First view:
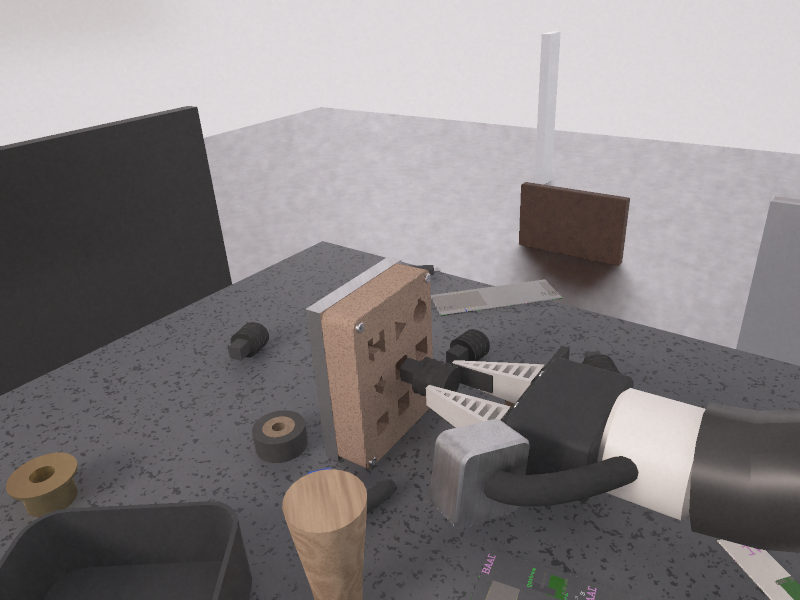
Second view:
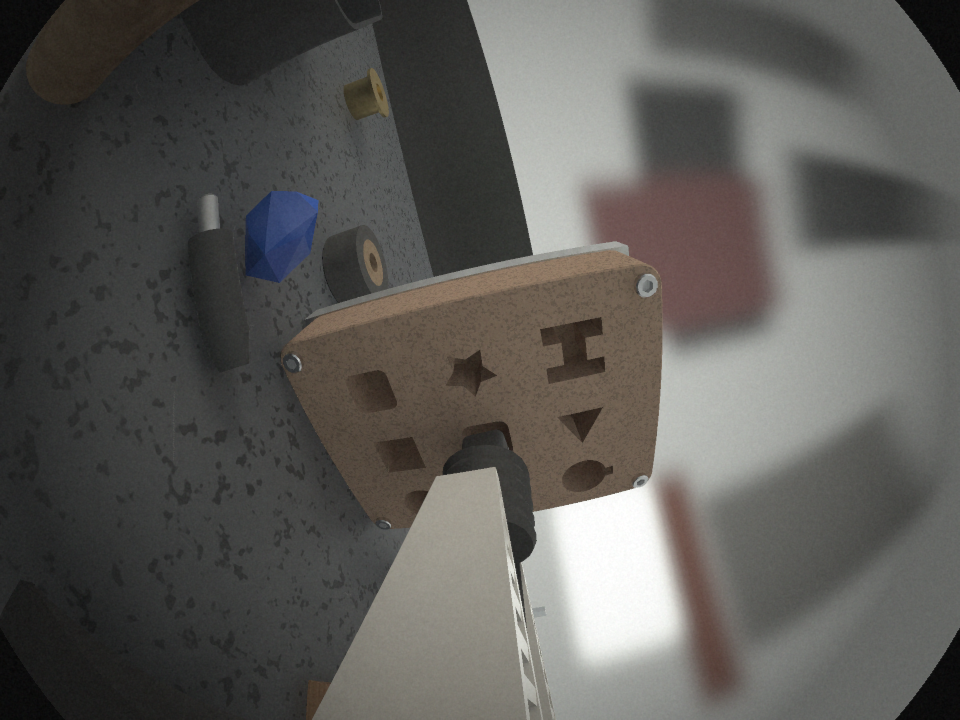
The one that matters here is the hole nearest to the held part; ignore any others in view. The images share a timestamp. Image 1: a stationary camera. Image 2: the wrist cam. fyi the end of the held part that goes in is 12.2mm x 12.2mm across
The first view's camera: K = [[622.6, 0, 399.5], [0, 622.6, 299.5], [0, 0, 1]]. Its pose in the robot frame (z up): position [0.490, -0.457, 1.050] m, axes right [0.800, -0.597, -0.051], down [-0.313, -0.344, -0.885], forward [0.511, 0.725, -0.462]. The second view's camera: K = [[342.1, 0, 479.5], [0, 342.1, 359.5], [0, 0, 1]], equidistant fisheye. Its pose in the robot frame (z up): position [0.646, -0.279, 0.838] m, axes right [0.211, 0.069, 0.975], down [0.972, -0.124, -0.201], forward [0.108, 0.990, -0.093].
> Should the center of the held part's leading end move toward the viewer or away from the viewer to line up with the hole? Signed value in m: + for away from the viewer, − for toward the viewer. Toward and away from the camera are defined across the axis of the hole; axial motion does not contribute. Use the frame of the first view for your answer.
-0.0003
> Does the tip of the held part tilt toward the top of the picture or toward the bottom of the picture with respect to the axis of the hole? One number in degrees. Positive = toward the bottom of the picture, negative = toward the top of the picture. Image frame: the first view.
-1
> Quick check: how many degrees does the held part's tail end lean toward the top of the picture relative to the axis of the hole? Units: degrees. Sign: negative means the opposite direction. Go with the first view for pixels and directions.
-1
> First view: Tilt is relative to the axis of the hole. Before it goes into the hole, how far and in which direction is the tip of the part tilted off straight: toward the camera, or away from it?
2° toward the camera
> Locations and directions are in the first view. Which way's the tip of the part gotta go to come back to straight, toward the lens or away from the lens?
Away
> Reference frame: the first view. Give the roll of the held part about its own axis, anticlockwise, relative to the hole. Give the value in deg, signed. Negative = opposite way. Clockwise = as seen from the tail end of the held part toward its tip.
5
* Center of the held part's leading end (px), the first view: (404, 368)
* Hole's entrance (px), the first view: (401, 367)
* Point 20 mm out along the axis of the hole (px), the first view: (428, 376)
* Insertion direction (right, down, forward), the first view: [-0.83, -0.22, 0.51]
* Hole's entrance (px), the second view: (488, 441)
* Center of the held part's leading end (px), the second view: (486, 447)
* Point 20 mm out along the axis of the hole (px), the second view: (490, 490)
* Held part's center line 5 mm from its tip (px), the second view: (486, 458)
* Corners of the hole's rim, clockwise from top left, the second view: (459, 428), (506, 419), (514, 454), (471, 461)
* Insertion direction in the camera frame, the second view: [-0.01, -0.44, 0.90]
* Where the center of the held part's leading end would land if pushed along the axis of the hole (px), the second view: (486, 442)
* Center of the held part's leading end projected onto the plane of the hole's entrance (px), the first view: (401, 367)
